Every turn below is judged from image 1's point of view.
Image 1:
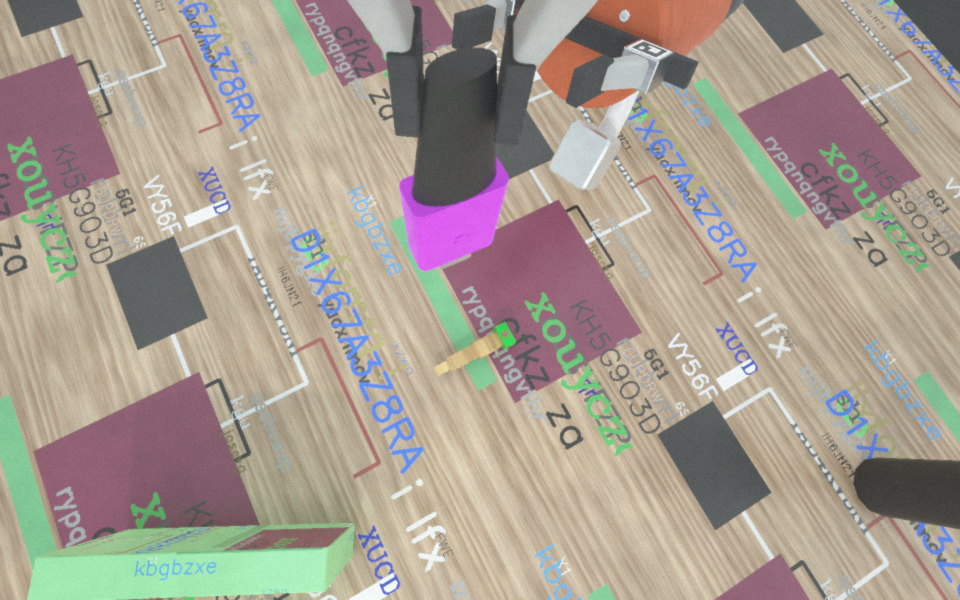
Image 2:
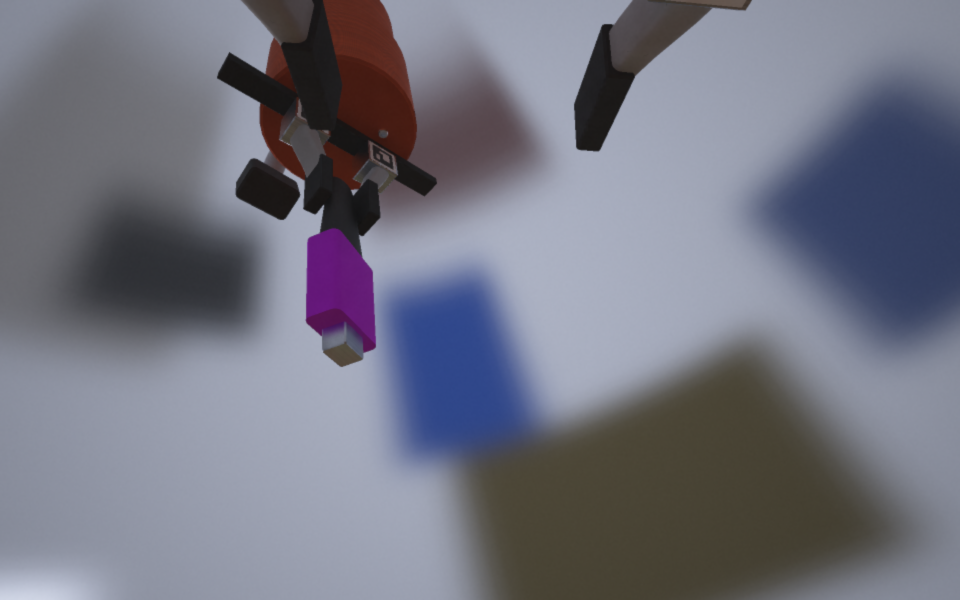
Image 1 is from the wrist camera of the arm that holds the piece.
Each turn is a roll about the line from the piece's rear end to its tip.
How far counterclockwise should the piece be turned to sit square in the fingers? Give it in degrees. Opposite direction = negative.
-29
